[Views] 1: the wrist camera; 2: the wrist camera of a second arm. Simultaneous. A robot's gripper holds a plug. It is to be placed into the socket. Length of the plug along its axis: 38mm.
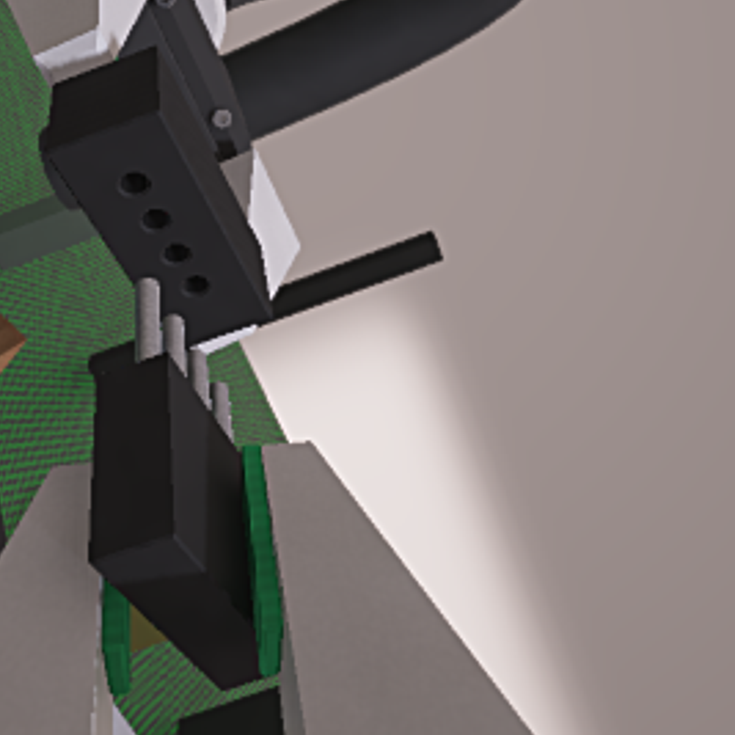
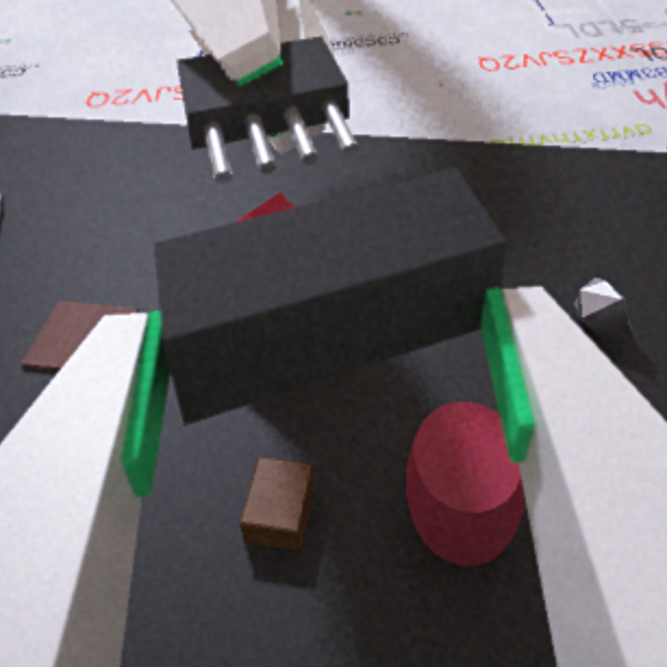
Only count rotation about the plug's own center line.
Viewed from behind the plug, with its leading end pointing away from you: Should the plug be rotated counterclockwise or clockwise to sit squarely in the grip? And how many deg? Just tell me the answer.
Clockwise, 22 degrees
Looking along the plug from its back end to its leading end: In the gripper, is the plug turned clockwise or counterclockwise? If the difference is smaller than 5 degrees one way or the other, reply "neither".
Counterclockwise
